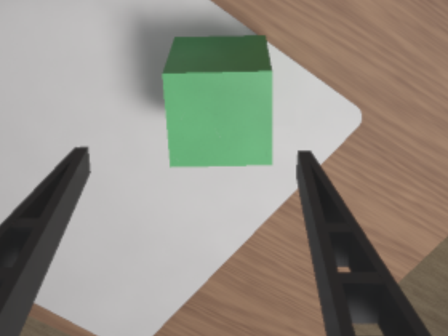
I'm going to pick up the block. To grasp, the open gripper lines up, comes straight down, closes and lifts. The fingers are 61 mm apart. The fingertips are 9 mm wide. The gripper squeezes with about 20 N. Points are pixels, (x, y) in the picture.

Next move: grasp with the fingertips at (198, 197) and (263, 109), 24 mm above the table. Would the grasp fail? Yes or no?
Yes
